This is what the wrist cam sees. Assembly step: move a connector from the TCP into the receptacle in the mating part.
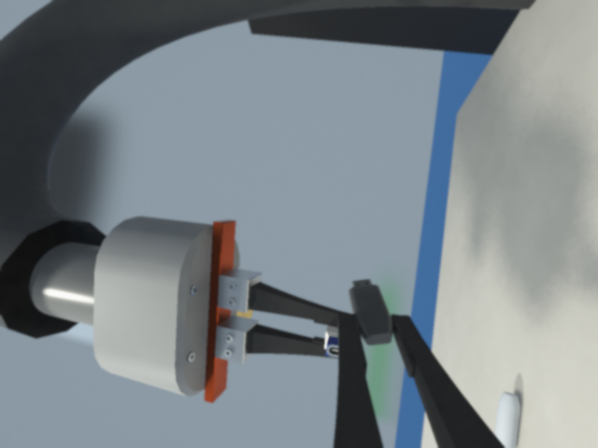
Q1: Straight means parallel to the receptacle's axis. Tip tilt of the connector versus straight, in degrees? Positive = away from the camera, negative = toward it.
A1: -16°
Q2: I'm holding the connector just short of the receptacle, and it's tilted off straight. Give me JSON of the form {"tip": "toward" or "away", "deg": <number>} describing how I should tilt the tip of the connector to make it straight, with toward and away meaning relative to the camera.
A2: {"tip": "away", "deg": 16}
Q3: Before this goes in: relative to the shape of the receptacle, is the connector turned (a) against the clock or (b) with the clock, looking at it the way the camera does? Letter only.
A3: a
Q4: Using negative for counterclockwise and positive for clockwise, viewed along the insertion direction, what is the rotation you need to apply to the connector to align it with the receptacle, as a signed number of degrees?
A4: +11°
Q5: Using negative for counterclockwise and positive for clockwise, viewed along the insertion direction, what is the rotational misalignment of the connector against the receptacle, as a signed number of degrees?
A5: -11°
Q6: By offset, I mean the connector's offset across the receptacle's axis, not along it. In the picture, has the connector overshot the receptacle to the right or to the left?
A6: It has overshot to the right.
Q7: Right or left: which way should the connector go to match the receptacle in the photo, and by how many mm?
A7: Left, 5 mm
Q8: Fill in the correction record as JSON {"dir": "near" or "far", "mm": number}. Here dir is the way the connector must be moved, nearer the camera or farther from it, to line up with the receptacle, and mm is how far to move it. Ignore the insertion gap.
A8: {"dir": "far", "mm": 33}
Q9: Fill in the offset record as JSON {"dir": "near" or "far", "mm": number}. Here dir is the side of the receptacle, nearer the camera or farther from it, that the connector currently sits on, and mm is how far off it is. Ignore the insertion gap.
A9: {"dir": "near", "mm": 33}
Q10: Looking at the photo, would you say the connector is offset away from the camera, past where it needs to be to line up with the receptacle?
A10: No
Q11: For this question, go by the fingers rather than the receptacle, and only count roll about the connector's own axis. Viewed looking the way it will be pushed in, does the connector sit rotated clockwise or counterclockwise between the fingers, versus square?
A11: counterclockwise
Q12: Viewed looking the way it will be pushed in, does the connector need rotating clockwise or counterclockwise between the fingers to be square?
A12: clockwise
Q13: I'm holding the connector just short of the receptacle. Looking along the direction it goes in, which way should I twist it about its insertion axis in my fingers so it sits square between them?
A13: Clockwise
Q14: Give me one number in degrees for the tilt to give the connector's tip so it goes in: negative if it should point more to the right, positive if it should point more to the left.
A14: -12°
